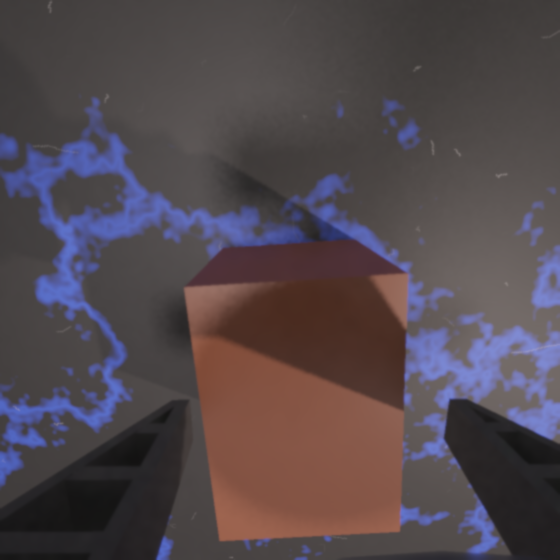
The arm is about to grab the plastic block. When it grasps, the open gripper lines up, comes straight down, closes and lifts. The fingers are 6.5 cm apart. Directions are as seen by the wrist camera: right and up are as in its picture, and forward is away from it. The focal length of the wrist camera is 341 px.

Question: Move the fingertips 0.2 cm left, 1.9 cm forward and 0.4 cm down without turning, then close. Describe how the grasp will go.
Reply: It's held firmly, and lifts cleanly.

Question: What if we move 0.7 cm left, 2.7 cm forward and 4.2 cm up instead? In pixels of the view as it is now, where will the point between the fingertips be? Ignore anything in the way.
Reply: (288, 260)

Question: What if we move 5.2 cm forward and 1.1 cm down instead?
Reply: (304, 394)

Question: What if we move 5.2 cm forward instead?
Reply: (304, 367)

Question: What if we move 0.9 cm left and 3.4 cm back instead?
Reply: (284, 509)

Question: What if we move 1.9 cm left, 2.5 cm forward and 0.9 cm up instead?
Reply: (253, 362)

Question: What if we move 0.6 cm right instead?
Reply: (344, 419)
